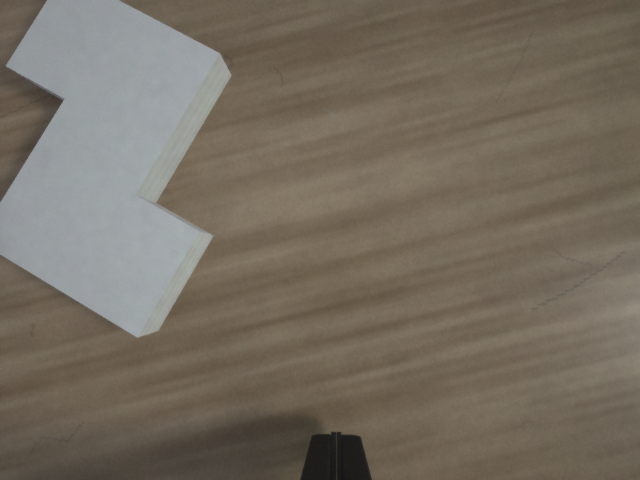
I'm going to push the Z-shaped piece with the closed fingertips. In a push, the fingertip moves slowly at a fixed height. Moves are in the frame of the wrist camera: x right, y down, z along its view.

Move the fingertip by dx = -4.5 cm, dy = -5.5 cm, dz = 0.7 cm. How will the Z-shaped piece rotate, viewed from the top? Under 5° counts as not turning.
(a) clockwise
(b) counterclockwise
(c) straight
c
